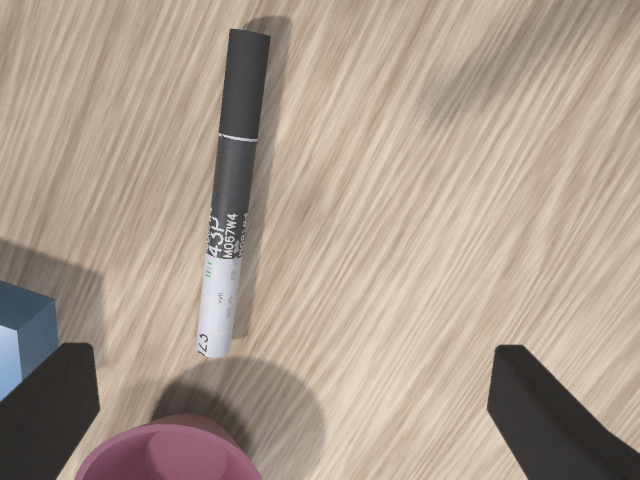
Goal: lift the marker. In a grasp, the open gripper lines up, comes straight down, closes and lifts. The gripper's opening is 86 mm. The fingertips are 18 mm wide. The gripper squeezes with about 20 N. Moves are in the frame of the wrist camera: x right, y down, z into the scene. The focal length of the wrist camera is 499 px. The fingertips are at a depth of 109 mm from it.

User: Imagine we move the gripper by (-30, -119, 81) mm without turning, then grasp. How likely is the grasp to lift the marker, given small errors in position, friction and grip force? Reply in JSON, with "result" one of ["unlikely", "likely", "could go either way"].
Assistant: {"result": "unlikely"}

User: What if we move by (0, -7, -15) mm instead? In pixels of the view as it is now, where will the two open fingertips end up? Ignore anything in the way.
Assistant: (61, 363) and (516, 365)

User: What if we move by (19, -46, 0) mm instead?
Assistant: (186, 167) and (576, 175)

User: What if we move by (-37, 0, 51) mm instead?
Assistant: (51, 334) and (322, 335)

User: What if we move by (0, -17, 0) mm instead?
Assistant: (96, 298) and (490, 302)
